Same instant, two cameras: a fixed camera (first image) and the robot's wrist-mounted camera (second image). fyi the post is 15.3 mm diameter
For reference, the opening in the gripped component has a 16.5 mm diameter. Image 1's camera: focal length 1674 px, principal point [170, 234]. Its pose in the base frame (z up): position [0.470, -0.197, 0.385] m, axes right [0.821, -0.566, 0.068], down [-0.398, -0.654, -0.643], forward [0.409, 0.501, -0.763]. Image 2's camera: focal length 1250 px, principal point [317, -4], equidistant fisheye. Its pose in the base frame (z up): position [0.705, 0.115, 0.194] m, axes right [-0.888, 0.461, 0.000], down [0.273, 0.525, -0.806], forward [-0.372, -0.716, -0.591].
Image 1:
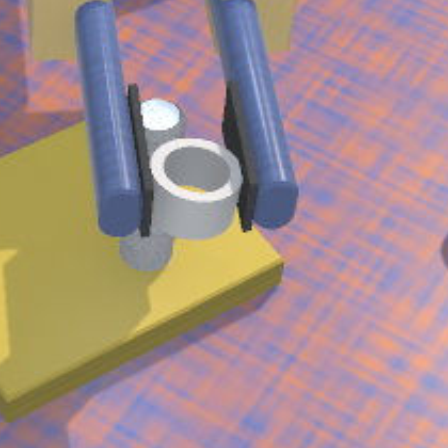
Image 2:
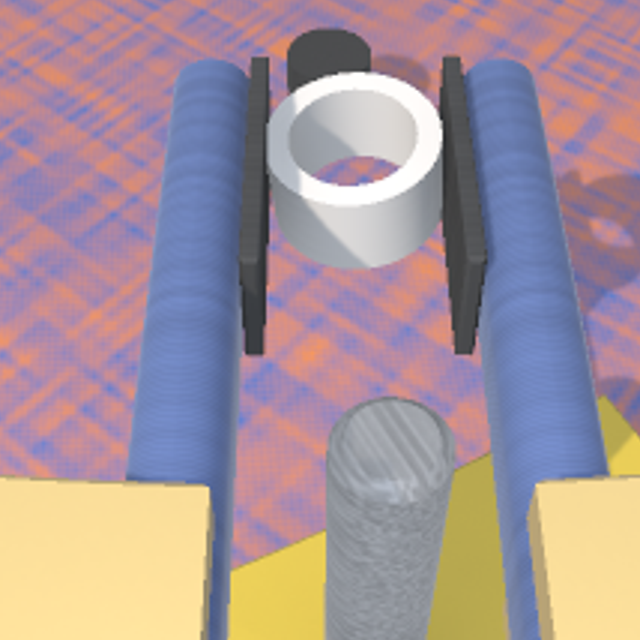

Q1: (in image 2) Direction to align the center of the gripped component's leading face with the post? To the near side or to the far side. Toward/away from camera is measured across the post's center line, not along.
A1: Near side
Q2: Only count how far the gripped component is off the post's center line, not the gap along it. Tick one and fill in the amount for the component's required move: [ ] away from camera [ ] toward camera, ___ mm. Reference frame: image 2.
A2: Toward camera, 35 mm
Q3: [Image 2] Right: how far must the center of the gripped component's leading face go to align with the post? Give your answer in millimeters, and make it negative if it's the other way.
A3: 6
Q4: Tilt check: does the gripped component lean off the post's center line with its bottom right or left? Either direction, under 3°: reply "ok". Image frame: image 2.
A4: Right
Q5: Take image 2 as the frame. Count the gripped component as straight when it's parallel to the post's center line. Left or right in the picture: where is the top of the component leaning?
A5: Left
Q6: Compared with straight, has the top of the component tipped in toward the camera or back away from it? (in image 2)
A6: It has tipped 5.3 degrees in toward the camera.
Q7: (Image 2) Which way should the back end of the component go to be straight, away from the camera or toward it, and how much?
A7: Away from the camera, 5.3 degrees.
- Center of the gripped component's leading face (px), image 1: [188, 208]
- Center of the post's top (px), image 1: [158, 114]
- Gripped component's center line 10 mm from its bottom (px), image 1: [194, 179]
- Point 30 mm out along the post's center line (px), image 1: [165, 30]
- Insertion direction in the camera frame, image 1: [-0.07, 0.64, 0.76]
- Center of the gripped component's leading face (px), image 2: [359, 202]
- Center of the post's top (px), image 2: [392, 439]
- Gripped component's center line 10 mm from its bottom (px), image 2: [354, 153]
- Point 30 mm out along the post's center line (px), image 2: [405, 272]
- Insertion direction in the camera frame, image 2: [0.00, 0.81, 0.59]
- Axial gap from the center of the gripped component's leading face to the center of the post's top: 3 mm
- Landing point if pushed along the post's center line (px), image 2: [358, 219]
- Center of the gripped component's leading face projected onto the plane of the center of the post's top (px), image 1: [187, 217]
